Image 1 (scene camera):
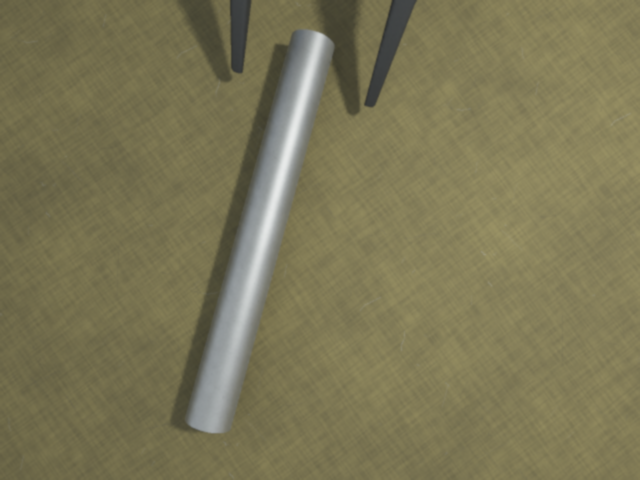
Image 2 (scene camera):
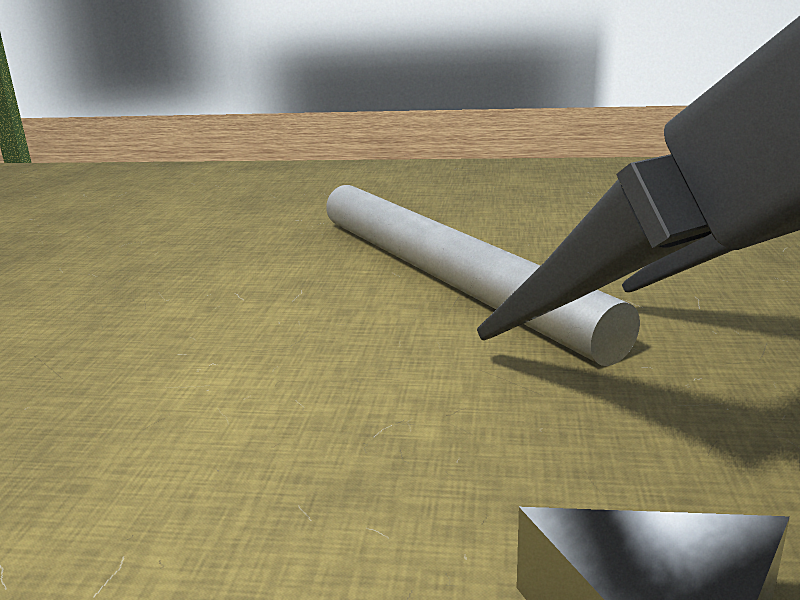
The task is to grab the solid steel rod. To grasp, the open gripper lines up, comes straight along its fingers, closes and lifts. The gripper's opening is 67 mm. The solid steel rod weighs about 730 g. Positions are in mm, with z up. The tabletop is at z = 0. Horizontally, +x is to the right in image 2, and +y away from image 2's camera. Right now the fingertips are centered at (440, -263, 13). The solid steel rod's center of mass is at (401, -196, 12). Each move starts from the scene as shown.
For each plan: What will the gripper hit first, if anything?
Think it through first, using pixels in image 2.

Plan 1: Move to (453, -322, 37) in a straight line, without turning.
Path of the gripper's tip: (560, 308) to (649, 314)
Height above the table: 13 mm to 37 mm
Nothing is in the way.
Answer: Nothing

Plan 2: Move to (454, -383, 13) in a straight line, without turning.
Path of the gripper's tip: (560, 308) to (727, 520)
Height above the table: 13 mm to 13 mm
After 93 mm, a finger hits the triangular steel block at (619, 511).
Answer: The triangular steel block

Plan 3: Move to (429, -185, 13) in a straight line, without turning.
Path of the gripper's tip: (560, 308) to (505, 243)
Height above the table: 13 mm to 13 mm
After 59 mm, a finger hits the solid steel rod at (456, 274).
Answer: The solid steel rod

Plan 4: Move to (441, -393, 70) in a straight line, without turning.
Path of the gripper's tip: (560, 308) to (719, 309)
Height above the table: 13 mm to 70 mm
Nothing is in the way.
Answer: Nothing
